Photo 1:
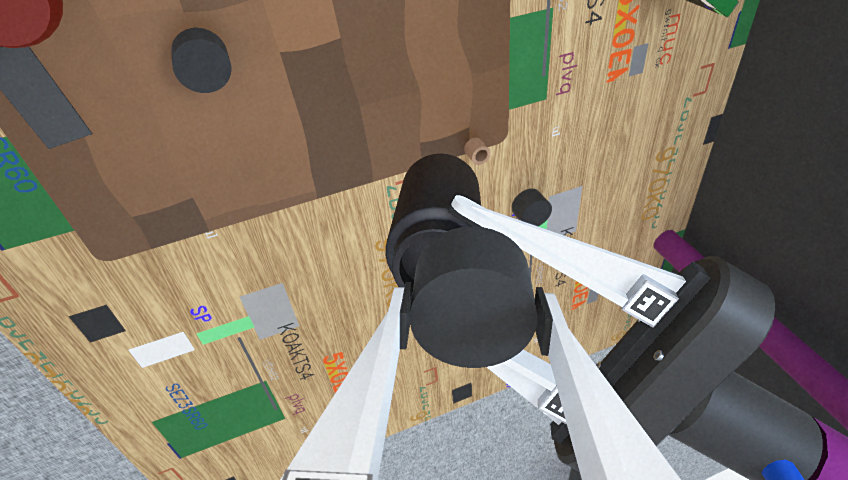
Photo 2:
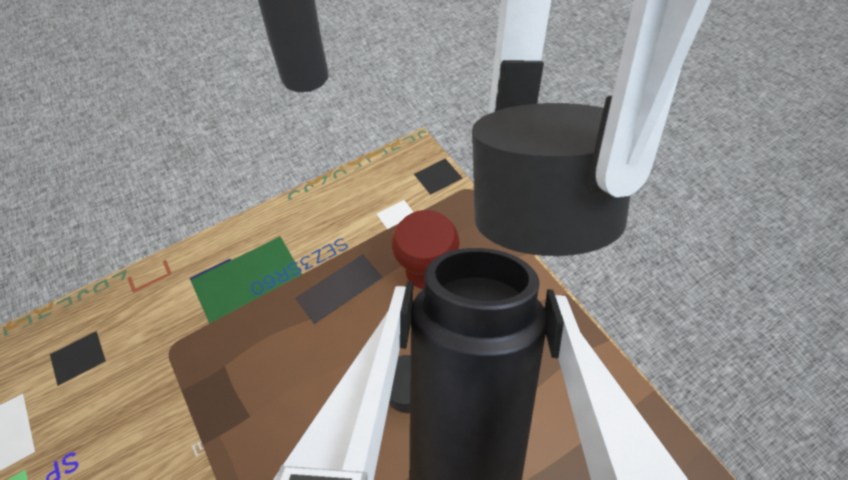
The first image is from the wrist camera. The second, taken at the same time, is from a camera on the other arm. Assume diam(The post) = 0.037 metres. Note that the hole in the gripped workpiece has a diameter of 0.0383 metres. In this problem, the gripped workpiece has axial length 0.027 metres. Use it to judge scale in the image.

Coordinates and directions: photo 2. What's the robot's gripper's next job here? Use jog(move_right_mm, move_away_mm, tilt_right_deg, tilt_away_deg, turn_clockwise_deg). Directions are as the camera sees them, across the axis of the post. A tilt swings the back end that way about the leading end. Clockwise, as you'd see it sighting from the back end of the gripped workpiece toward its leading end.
jog(-17.9, 5.5, 5, 3, 0)
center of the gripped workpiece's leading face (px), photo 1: [471, 275]
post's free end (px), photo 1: [434, 269]
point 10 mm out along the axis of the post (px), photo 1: [433, 280]
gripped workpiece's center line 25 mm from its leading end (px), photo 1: [472, 317]
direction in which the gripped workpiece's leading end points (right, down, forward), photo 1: [0.06, -0.52, 0.85]
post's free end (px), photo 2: [481, 274]
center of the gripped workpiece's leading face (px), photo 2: [548, 217]
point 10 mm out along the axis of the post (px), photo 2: [484, 247]
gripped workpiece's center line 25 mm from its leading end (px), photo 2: [552, 133]
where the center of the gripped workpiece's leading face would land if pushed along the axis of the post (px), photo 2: [537, 290]
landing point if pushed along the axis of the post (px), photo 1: [470, 246]

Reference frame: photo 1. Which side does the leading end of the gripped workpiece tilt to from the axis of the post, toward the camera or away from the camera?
toward
